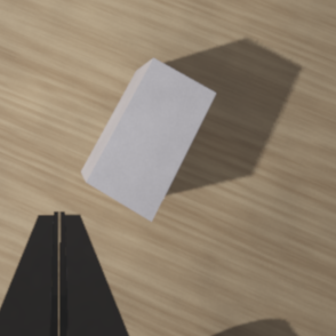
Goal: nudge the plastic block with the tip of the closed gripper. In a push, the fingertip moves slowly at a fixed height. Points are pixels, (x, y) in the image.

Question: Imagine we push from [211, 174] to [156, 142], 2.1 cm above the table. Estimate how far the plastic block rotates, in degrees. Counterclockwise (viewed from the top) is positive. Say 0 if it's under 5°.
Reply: 0
